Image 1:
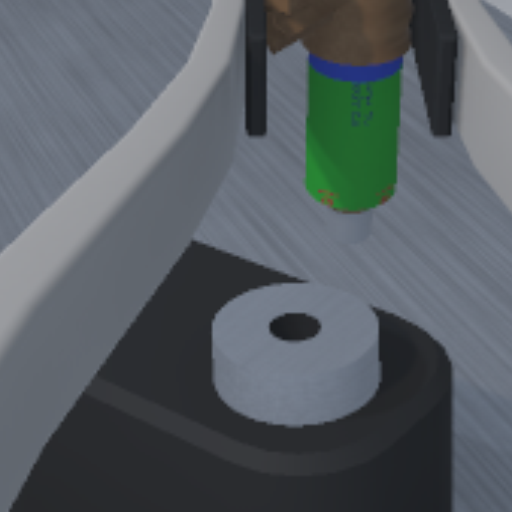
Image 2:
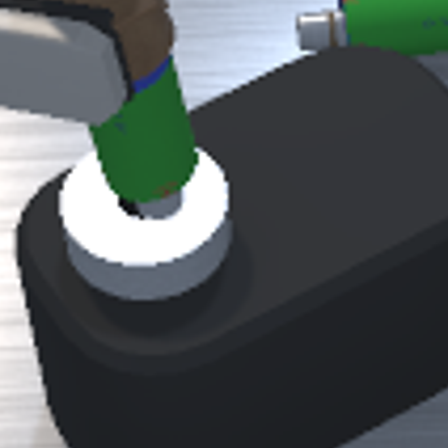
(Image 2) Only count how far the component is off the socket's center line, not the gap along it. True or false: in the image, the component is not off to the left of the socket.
True
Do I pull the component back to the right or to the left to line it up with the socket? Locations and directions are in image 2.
left
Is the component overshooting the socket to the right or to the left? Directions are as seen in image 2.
right
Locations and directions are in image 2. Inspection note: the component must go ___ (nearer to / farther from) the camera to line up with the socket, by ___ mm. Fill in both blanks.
Farther from, 8.1 mm
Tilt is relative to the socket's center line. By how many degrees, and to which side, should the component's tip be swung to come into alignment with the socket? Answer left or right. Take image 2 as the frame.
6 degrees, left
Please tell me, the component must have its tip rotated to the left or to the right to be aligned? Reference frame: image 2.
To the left.
